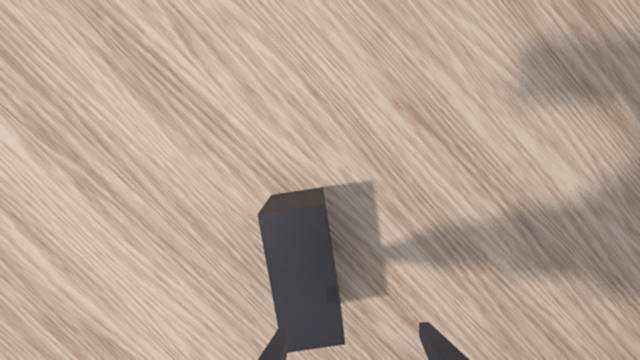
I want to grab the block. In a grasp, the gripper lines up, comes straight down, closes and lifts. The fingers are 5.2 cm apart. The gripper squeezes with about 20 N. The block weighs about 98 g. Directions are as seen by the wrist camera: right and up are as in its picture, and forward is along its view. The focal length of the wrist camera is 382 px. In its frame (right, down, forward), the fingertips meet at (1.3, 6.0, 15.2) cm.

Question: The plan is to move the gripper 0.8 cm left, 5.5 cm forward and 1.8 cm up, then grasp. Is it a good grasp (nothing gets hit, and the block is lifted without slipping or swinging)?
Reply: No.

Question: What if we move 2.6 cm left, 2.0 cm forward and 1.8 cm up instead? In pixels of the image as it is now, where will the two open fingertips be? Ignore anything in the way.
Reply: (232, 276) and (348, 271)
